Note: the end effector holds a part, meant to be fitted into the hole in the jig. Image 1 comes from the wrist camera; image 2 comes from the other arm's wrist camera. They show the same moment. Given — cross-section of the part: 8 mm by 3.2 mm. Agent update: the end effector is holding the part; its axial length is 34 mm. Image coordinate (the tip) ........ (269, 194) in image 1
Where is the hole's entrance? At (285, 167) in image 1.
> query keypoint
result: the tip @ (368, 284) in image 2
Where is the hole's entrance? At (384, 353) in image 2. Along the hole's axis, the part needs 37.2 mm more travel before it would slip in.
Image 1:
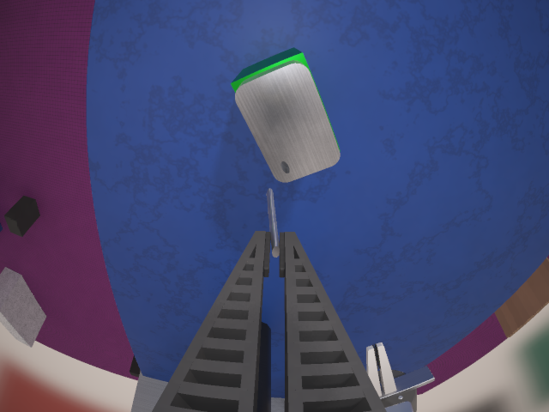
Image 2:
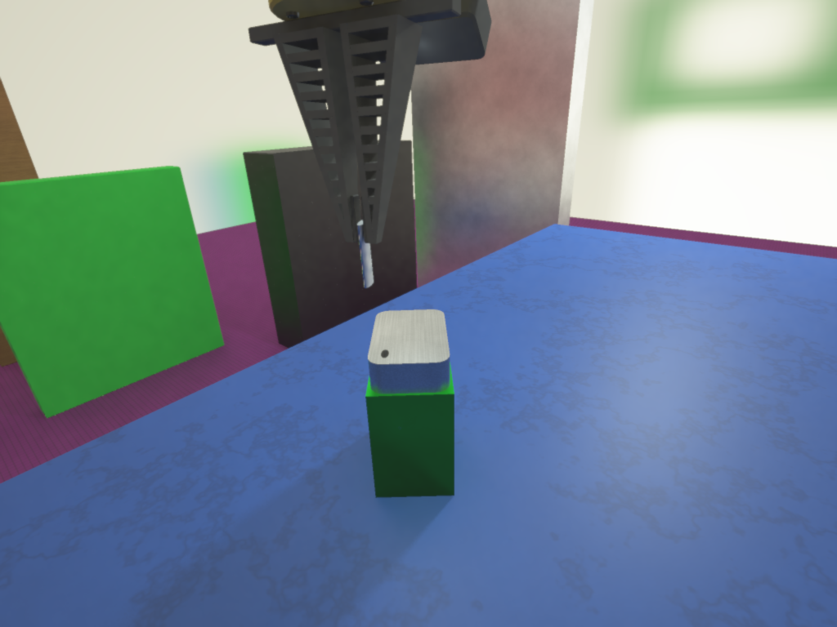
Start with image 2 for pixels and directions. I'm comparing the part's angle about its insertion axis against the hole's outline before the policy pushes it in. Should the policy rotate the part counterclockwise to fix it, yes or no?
Yes.
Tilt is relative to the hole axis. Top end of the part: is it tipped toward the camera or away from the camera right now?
toward
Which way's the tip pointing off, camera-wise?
Away from the camera.
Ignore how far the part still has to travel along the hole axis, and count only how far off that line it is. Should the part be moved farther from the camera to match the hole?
No
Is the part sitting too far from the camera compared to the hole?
Yes
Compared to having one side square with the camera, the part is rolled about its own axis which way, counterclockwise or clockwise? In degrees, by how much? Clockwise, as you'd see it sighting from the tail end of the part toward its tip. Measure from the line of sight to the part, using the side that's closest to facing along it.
Unclear from this view: somewhere between 45.0° clockwise and 15.0° clockwise. A closer look or another angle would help.
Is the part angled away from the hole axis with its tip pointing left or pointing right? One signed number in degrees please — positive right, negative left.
0.8
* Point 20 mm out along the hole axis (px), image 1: (286, 184)
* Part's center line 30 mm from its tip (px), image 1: (275, 243)
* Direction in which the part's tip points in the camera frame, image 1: [-0.09, -0.71, 0.70]
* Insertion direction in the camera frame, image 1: [0.00, -0.58, 0.81]
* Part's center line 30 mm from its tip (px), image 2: (363, 230)
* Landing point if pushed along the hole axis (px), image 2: (374, 346)
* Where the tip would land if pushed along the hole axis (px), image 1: (270, 160)
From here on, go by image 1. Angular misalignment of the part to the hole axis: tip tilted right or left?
Left
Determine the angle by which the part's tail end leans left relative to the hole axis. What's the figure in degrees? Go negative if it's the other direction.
-4.4
